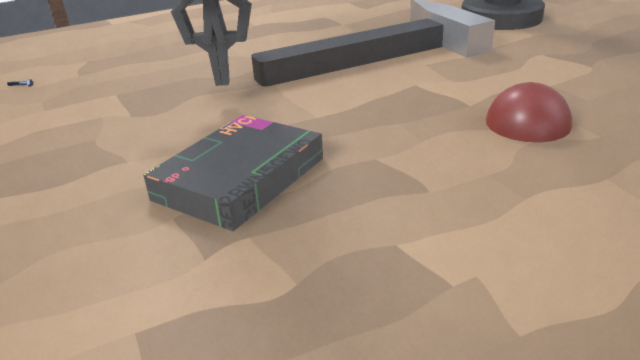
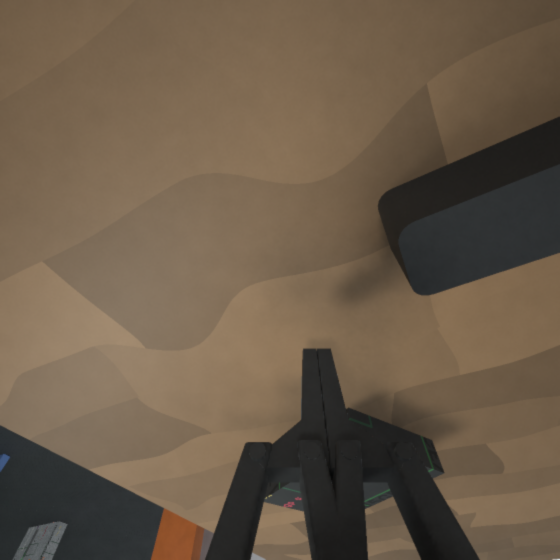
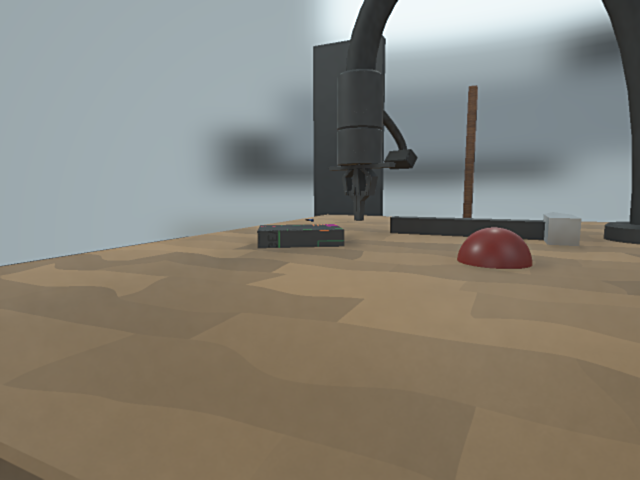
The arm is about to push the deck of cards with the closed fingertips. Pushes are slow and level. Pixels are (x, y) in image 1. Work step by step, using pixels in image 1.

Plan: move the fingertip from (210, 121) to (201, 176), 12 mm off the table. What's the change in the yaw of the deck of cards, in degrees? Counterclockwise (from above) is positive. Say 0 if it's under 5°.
Center of mass: (238, 165)
Looking along the push, its line passes 23 mm right of the center of mass.
Pushing on the right turns it counterclockwise.
Answer: 25
